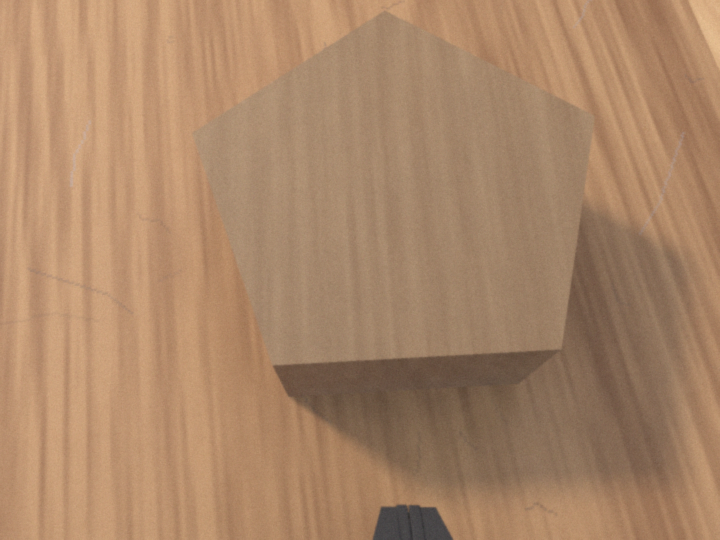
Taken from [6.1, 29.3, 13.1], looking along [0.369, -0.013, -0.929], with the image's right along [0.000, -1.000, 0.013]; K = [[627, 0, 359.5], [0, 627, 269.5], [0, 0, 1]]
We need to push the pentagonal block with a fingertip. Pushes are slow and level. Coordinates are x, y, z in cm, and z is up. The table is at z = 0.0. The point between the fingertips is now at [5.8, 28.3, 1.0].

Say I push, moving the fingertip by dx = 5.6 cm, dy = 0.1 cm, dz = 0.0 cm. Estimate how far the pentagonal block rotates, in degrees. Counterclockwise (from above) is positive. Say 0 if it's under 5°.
0
